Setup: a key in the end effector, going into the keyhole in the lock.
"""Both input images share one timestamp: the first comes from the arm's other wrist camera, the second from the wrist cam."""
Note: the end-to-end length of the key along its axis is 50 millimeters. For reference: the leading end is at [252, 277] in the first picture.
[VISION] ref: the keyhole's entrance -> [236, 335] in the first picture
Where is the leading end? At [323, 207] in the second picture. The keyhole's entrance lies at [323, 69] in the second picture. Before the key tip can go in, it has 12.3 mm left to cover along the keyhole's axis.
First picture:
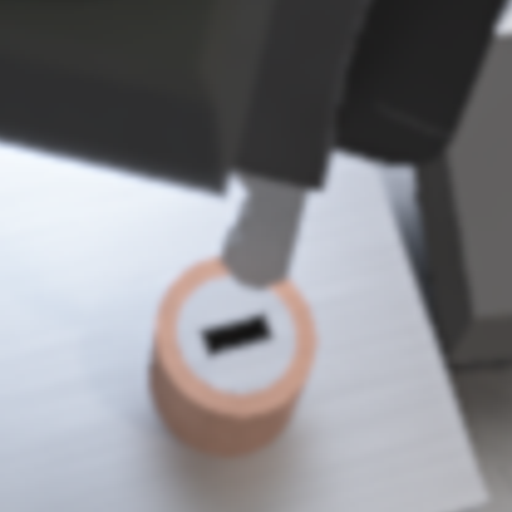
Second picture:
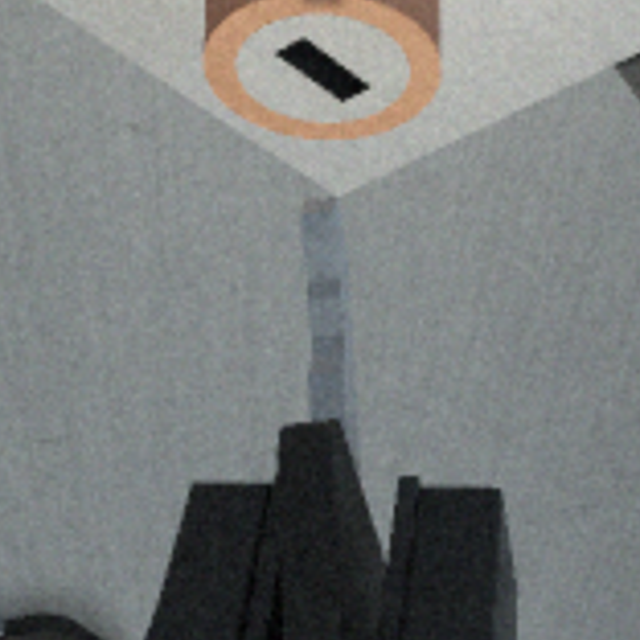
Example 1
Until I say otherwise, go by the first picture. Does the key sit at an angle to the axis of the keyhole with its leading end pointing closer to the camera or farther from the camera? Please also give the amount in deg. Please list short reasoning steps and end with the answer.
Leading end at [252, 277]
10 mm back along its center line: [264, 217]
If it were straight, that would be at [266, 223]
The difference has a component of 5.6 px farther from the camera
At about 10.45 px/mm, that's 5.6 / 10.45 = 0.5 mm
Its tail end leans asin(0.5 / 10) = 3° that way, so its leading end points closer to the camera
So: 3 degrees closer
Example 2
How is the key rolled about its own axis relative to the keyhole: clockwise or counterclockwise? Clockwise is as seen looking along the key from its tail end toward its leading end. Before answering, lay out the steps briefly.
Across its leading end, its midline runs from [241, 274] to [262, 280]
Matched to the keyhole, that would run from [242, 280] to [261, 275]
So it's rolled about 32° clockwise
So: clockwise
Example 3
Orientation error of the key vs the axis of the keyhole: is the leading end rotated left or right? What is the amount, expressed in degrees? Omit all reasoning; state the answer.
2 degrees right
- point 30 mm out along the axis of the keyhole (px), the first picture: [279, 177]
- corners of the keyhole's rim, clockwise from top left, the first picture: [199, 330], [265, 313], [274, 339], [208, 357]
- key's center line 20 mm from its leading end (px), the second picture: [335, 446]
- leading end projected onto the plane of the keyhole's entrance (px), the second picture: [324, 69]
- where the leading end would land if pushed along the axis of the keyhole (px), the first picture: [236, 334]
